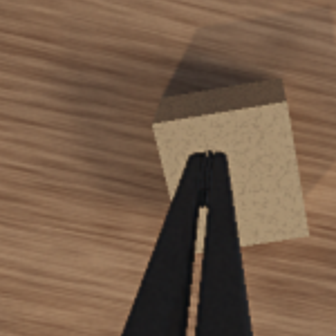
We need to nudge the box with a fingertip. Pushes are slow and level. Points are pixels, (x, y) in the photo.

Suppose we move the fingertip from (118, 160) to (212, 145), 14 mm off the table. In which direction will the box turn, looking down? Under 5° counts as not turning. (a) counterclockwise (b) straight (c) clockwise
c
